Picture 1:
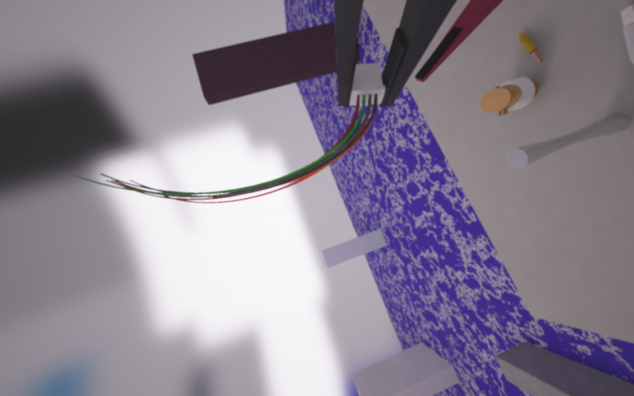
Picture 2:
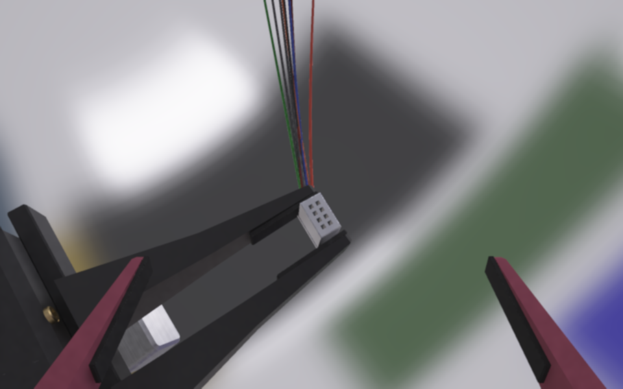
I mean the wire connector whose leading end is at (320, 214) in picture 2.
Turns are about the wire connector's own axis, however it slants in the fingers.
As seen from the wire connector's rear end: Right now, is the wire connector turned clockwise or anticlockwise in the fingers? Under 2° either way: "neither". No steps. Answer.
anticlockwise
